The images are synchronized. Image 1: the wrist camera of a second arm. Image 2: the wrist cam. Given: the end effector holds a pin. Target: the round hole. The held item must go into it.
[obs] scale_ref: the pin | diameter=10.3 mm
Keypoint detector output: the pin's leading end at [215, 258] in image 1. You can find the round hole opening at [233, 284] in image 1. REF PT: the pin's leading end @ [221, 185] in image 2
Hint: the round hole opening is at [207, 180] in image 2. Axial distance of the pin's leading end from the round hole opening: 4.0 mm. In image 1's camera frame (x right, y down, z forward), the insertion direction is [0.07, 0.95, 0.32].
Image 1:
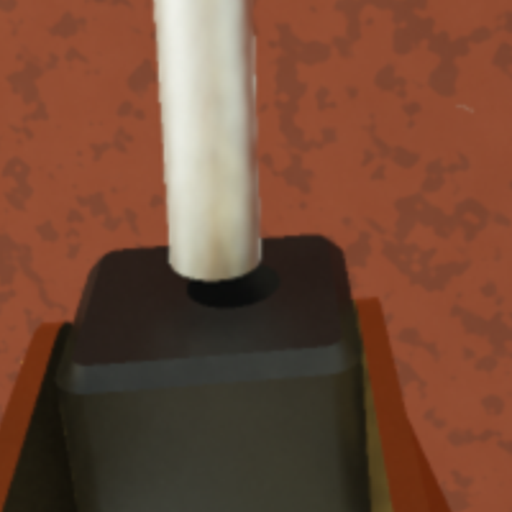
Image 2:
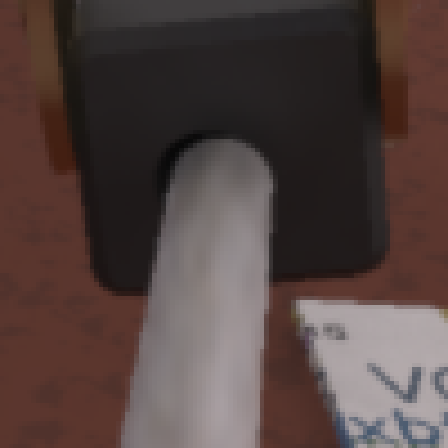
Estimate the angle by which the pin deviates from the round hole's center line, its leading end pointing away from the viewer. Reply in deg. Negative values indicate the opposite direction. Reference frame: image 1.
0

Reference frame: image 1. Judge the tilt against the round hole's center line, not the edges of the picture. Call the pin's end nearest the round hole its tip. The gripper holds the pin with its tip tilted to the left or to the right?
The tip is tilted to the left.
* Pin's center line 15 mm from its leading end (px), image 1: [210, 134]
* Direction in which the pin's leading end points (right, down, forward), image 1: [0.02, 0.95, 0.32]
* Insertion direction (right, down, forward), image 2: [0.02, -0.36, 0.93]
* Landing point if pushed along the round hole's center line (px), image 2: [221, 170]
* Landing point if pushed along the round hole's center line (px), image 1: [219, 289]
